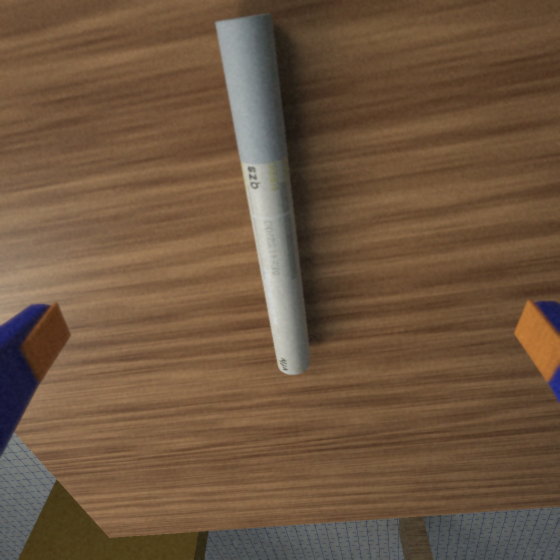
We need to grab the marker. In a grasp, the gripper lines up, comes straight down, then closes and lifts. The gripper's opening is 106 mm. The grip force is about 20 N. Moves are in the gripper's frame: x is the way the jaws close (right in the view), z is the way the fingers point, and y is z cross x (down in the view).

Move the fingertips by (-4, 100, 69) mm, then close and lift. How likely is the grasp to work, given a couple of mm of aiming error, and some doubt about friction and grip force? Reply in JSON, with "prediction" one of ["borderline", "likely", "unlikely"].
{"prediction": "unlikely"}
